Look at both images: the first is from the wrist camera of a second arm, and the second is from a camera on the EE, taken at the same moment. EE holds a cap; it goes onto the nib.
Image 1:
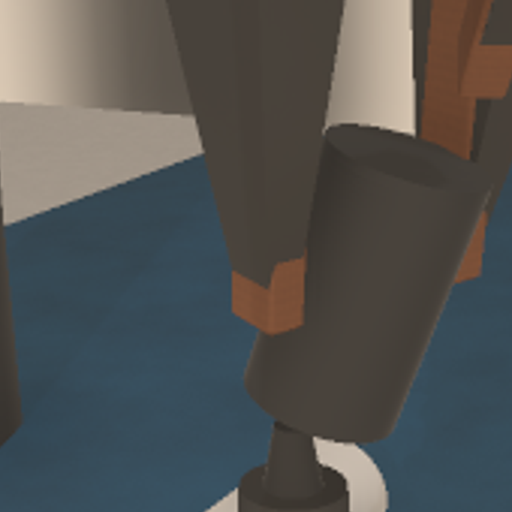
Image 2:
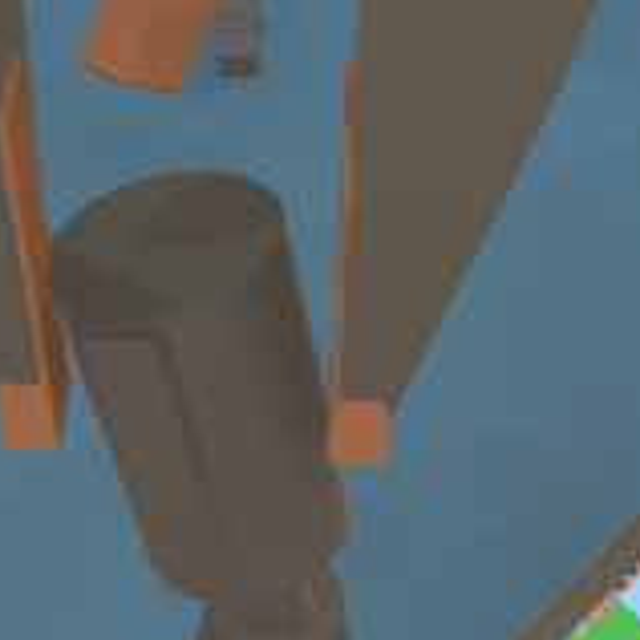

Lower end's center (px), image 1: [318, 400]
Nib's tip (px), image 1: [291, 424]
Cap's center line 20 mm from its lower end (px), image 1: [369, 261]
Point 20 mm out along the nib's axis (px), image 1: [289, 277]
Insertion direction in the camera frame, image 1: [0.07, 0.93, 0.35]
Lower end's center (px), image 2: [246, 527]
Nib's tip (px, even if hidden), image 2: [275, 562]
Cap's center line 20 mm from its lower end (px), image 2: [200, 366]
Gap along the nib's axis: 0.0033 m
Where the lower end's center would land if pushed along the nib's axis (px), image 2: [247, 543]
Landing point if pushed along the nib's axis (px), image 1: [318, 423]
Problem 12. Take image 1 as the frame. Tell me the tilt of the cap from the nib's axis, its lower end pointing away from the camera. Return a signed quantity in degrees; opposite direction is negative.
4
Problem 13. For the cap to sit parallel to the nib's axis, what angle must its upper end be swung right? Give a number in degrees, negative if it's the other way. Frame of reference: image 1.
-18
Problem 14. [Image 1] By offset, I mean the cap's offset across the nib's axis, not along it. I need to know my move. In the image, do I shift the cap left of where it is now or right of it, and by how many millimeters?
Left of it, 3.4 mm
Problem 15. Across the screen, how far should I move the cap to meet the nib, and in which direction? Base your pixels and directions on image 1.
3.4 mm to the left
